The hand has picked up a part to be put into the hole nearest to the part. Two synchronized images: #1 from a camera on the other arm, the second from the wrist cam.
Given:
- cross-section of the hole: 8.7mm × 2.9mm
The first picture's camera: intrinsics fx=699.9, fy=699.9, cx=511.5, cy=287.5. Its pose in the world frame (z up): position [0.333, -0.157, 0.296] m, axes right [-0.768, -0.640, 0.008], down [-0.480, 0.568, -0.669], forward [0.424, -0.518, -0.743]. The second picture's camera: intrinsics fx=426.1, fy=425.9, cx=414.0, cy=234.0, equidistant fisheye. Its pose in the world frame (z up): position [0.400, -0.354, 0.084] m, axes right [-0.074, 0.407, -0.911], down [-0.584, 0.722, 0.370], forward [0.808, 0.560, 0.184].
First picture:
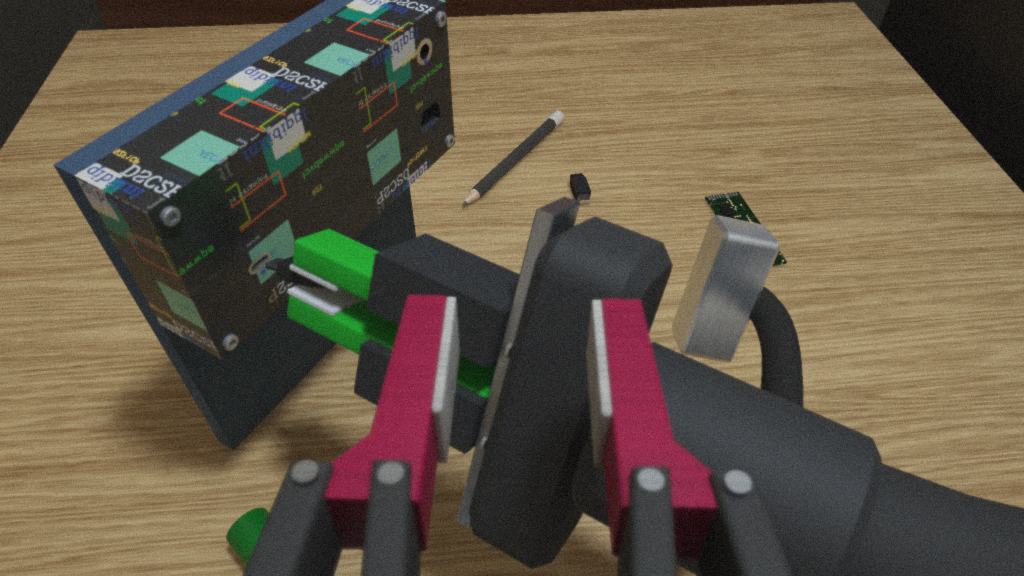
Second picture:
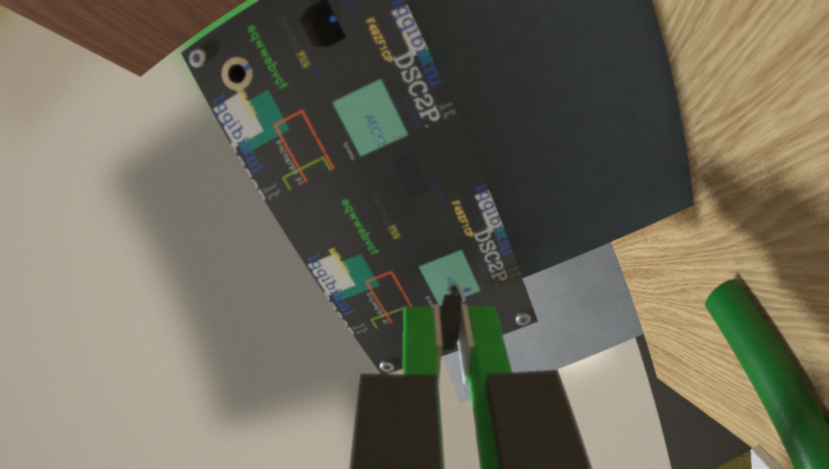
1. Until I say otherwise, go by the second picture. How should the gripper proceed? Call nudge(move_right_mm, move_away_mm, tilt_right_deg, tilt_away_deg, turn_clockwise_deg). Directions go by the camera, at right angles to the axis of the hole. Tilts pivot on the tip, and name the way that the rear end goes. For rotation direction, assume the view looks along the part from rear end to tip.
nudge(1.2, 1.7, 8, 7, -25)
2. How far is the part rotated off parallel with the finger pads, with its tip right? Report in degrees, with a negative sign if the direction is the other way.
+9
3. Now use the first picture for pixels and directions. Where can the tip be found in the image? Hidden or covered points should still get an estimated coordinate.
(271, 263)
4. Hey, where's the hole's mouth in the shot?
(259, 263)
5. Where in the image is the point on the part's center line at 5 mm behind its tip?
(282, 265)
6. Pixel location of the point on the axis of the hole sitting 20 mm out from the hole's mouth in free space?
(300, 283)
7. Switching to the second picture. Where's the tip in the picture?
(453, 297)
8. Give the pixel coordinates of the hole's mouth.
(456, 294)
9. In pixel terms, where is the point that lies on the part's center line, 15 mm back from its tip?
(450, 319)
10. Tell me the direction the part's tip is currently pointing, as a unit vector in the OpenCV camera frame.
[0.15, -0.38, 0.91]
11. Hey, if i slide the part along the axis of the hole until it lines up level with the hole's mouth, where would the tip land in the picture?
(452, 291)
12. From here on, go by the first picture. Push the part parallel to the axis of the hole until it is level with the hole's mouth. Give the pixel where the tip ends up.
(262, 258)
